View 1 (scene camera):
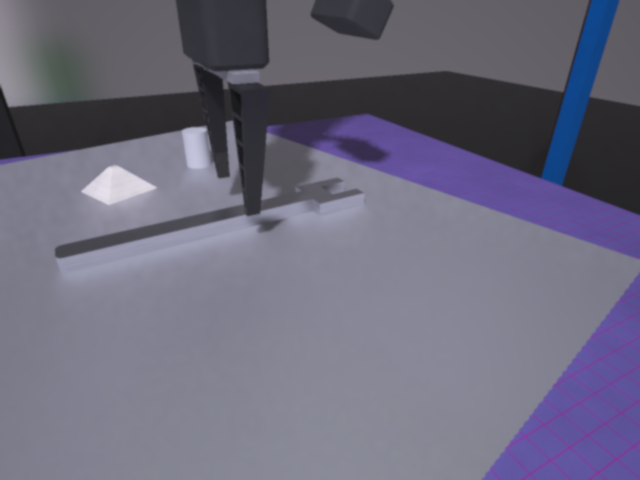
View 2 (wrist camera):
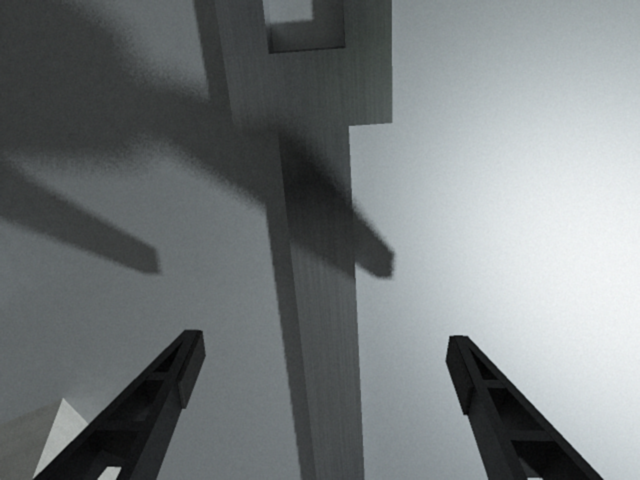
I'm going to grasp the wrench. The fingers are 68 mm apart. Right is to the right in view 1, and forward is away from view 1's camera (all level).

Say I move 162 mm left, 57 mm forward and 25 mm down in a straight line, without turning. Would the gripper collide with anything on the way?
Yes.
